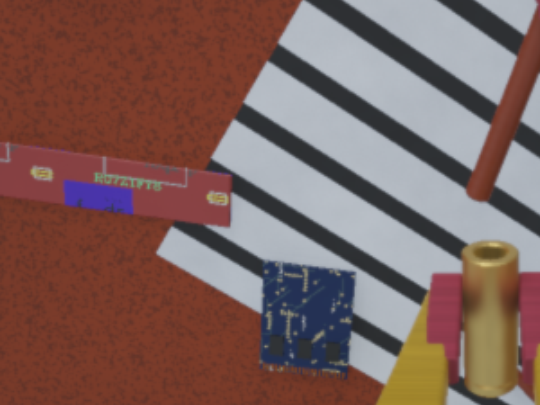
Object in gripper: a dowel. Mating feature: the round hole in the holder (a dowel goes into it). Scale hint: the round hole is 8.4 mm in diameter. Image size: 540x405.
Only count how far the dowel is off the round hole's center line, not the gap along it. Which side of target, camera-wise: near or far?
Far.
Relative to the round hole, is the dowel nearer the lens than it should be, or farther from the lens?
Farther
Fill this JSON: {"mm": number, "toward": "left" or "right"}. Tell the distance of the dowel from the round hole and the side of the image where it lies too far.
{"mm": 3, "toward": "left"}
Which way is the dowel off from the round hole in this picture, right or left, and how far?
Left, 3 mm
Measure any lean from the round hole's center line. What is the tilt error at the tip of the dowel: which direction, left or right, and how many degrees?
Left, 21°
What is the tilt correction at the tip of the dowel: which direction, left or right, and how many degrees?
Right, 21°
